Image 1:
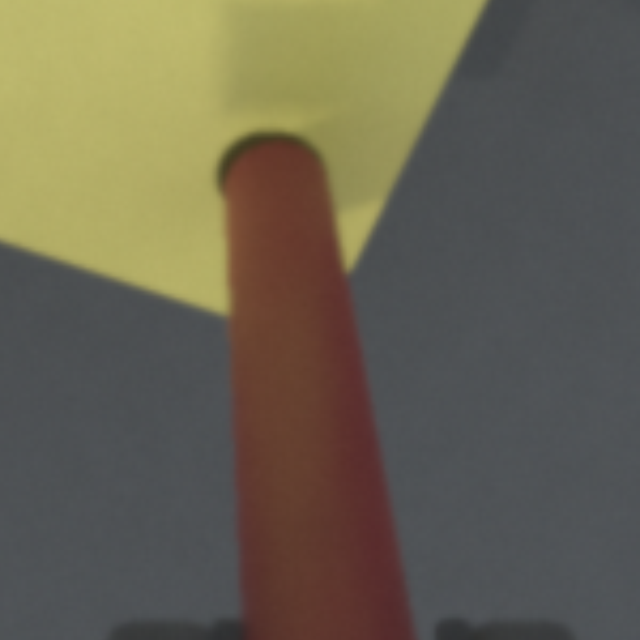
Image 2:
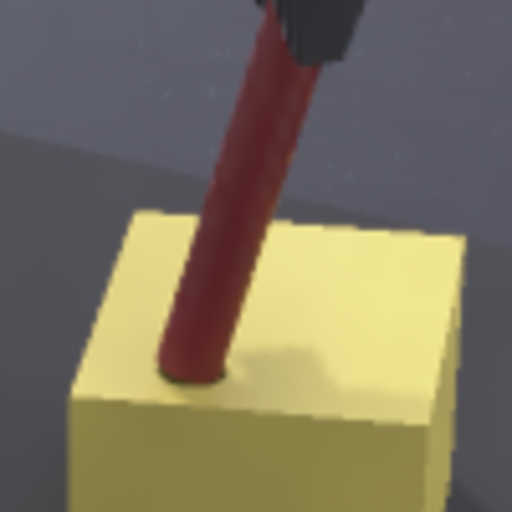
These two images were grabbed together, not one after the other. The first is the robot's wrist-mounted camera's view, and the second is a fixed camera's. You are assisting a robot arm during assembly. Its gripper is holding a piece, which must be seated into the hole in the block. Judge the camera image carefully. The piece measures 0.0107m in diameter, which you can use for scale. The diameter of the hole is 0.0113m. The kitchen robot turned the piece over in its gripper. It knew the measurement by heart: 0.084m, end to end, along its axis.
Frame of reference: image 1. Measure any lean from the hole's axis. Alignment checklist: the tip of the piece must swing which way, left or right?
right
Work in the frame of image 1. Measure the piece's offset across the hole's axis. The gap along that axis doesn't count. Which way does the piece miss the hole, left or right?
right
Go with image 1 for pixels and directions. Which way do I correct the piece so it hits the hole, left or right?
left
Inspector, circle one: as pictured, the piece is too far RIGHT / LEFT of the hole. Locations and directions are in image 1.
Right
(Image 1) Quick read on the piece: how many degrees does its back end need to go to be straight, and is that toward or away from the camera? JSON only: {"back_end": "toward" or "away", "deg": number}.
{"back_end": "away", "deg": 14}
